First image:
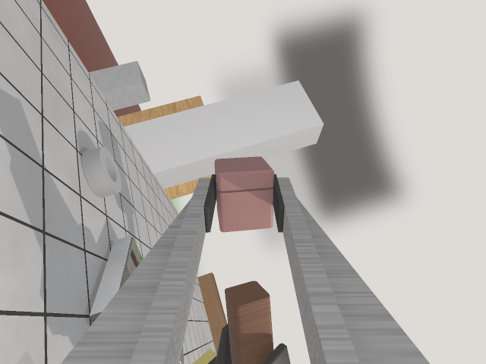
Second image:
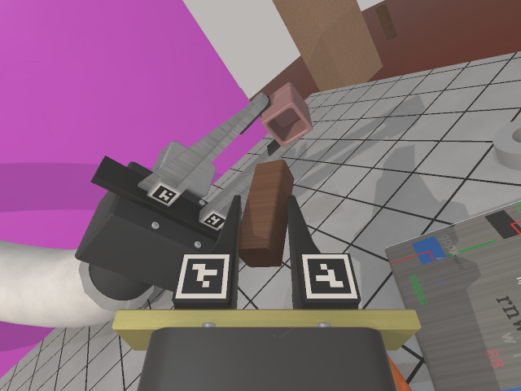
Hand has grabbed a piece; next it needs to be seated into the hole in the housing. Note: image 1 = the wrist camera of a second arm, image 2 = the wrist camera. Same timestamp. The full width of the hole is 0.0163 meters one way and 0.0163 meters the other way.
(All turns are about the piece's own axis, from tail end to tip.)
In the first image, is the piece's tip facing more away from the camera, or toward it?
Toward

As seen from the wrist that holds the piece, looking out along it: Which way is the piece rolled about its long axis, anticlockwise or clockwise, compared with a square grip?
Anticlockwise

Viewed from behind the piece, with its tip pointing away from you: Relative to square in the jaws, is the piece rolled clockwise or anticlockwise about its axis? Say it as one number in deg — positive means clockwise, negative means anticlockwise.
-25
